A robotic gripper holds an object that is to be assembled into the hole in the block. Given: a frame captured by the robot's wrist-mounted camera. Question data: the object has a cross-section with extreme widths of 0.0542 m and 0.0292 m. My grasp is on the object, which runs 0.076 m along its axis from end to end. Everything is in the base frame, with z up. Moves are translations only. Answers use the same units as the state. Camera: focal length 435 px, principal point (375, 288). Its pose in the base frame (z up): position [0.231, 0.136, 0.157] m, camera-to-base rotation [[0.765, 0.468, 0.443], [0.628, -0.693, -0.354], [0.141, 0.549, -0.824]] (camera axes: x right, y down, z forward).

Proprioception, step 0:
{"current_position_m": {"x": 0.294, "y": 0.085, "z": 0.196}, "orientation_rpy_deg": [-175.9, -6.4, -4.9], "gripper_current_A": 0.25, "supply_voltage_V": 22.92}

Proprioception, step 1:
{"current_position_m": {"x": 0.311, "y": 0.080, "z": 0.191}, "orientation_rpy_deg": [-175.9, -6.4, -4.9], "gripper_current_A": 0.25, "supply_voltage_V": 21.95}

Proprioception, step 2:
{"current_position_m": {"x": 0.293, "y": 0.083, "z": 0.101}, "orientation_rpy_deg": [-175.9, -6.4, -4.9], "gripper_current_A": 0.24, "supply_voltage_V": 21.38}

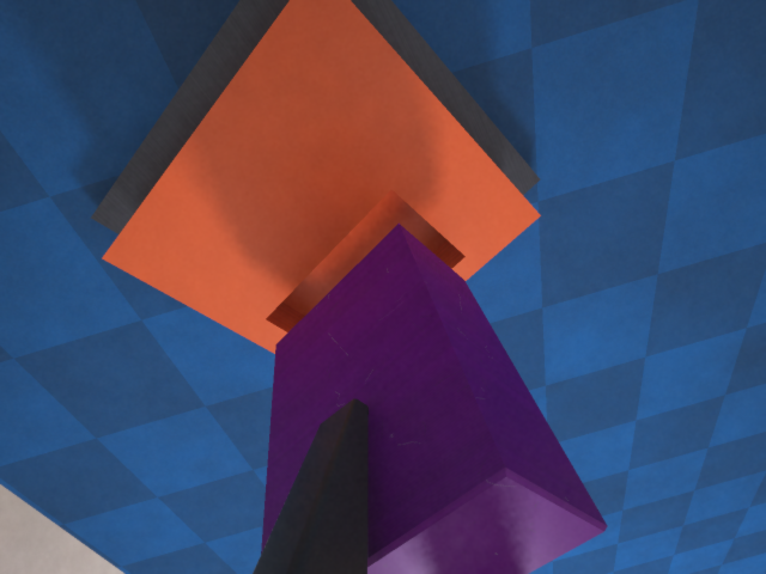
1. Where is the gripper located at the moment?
{"x": 0.293, "y": 0.083, "z": 0.101}
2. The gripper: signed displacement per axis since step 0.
{"x": -0.001, "y": -0.002, "z": -0.095}
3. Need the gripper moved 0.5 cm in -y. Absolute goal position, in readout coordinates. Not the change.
{"x": 0.293, "y": 0.078, "z": 0.101}
